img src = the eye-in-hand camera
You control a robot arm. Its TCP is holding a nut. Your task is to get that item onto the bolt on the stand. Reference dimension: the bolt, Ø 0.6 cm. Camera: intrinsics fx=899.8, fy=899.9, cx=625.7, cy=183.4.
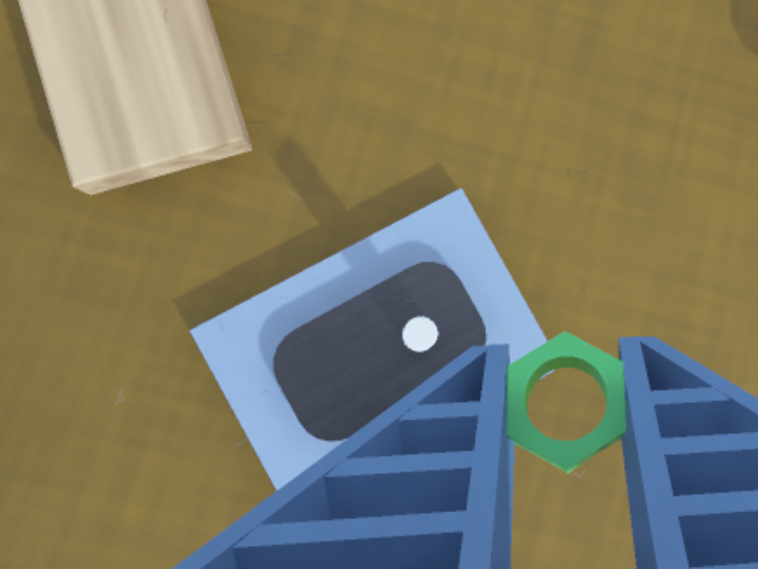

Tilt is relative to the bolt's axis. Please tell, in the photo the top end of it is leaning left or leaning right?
left

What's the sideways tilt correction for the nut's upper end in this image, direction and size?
Right, 10°

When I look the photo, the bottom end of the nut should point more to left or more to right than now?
left

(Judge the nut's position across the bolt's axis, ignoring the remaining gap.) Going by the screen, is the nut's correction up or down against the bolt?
The correction is up on the screen.

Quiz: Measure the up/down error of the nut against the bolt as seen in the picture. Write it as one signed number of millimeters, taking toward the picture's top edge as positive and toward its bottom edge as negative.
-7 mm

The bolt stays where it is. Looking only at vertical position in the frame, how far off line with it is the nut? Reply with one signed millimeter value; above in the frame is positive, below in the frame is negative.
-7 mm

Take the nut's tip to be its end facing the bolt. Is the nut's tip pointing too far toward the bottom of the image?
Yes

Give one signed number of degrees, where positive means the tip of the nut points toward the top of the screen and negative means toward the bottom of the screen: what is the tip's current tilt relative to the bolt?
-12

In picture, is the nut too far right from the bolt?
Yes
